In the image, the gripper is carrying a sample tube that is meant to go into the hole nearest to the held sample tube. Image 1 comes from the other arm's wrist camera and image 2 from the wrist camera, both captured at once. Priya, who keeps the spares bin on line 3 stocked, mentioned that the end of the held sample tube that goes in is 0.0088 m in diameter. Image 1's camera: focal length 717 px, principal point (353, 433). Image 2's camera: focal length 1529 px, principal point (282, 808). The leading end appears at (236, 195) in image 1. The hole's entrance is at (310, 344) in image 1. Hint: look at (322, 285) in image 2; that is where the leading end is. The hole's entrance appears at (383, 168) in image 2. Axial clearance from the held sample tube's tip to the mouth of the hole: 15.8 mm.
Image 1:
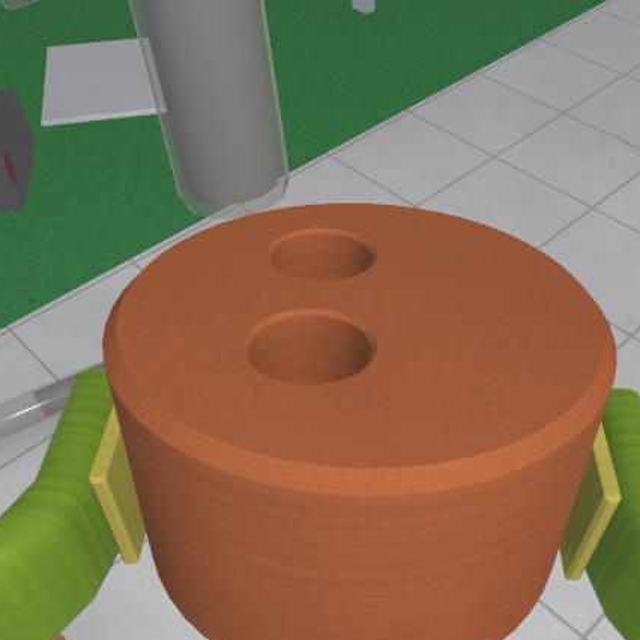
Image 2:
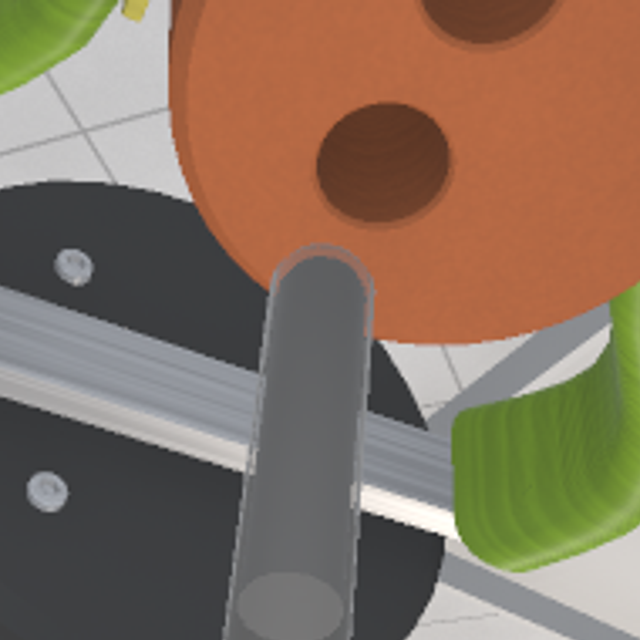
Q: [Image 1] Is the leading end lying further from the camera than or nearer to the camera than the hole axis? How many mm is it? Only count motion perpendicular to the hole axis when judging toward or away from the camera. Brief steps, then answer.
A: Image 1: leading end at (236, 195), hole at (310, 344)
Image 2: leading end at (322, 285), hole at (383, 168)
Let g be the gap along the axis, d the offset away from image 1's camera, and s the offset to the right in image 1
s ≈ -5.8 mm
In image 1 it looks 11.8 mm out along the axis: 0.83 g + 0.56 d + 0.03 s = 11.8
In image 2 it looks 8.3 mm out along the axis: 0.56 g - 0.74 d + 0.36 s = 8.3
Solving: g = 15.8 mm, d = -2.1 mm
Final answer: Nearer, 2.1 mm
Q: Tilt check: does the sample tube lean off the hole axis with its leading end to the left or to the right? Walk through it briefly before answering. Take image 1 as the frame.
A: Leading end at (236, 195)
10 mm back along its center line: (209, 59)
If it were straight, that would be at (224, 58)
The difference has a component of 15.8 px to the left
At about 14.33 px/mm, that's 15.8 / 14.33 = 1.1 mm
Its rear end leans asin(1.1 / 10) = 6° that way, so its leading end points to the right
Final answer: Right
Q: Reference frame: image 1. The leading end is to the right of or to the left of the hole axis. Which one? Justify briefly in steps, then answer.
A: Leading end at (236, 195), hole at (310, 344)
Gap along the axis ≈ 15.8 mm
Pushed straight in, it lands at (250, 358)
Its miss has a component of 60.7 px to the left
Scale that way ≈ 10.48 px/mm
Offset = 60.7 / 10.48 = 5.8 mm
Final answer: Left
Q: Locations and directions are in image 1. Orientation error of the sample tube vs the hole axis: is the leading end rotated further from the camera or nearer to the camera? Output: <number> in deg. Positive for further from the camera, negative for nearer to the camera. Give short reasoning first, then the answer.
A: Leading end at (236, 195)
10 mm back along its center line: (209, 59)
If it were straight, that would be at (224, 58)
The difference has a component of 0.2 px nearer to the camera
At about 3.88 px/mm, that's 0.2 / 3.88 = 0.1 mm
Its rear end leans asin(0.1 / 10) = 1° that way, so its leading end points further from the camera
Final answer: 1
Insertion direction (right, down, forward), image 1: [-0.02, 0.75, 0.66]
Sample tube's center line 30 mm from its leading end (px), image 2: (297, 541)
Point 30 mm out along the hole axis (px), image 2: (408, 398)
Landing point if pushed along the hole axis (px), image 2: (315, 171)
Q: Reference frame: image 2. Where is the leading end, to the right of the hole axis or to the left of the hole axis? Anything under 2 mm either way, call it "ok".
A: Left
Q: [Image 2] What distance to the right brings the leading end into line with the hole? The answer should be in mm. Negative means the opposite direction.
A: 6.1
